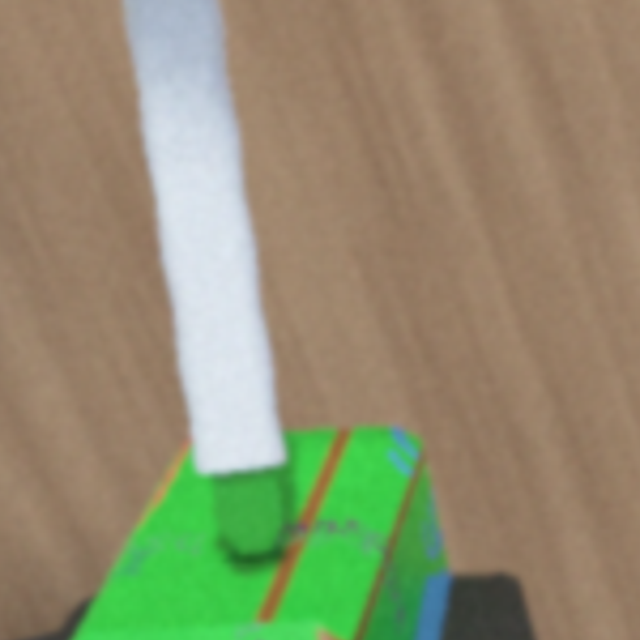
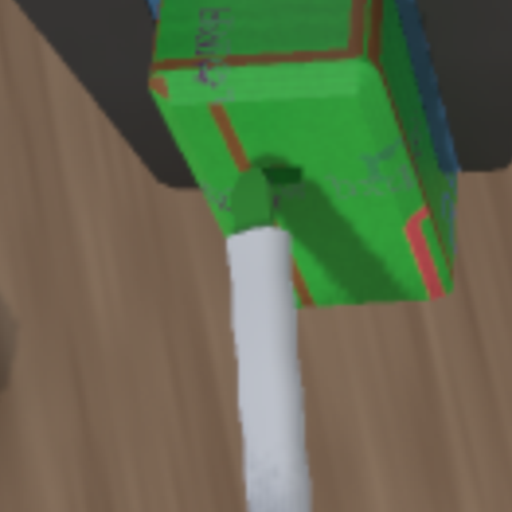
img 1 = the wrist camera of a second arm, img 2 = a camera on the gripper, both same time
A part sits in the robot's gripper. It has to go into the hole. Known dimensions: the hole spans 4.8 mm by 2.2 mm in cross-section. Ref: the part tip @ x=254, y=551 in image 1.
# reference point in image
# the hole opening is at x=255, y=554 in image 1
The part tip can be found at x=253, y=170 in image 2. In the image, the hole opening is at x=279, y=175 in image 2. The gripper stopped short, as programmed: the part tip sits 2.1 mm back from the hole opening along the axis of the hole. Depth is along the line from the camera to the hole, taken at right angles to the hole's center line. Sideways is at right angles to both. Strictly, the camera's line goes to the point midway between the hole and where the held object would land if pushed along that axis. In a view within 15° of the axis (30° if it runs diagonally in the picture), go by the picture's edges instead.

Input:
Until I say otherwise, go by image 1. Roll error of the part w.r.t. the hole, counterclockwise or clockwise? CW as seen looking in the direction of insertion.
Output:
counterclockwise
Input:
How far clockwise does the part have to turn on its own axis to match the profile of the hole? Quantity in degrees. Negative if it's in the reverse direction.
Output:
25
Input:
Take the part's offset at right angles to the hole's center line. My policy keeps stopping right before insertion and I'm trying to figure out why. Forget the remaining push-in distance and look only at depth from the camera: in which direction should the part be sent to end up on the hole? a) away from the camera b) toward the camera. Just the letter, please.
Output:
a
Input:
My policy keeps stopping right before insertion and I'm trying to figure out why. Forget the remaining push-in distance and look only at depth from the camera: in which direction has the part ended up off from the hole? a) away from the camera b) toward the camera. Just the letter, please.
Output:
b
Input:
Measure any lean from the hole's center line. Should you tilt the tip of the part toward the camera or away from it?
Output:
away
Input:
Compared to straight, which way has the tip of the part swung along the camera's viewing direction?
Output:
Toward the camera
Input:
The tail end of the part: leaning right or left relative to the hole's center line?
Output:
right
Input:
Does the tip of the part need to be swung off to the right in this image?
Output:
Yes.
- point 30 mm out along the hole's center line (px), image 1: x=141, y=155
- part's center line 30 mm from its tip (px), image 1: x=187, y=107
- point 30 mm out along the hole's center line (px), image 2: x=255, y=452
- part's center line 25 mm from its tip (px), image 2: x=275, y=450
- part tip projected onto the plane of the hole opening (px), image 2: x=254, y=152
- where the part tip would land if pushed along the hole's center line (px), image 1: x=261, y=576
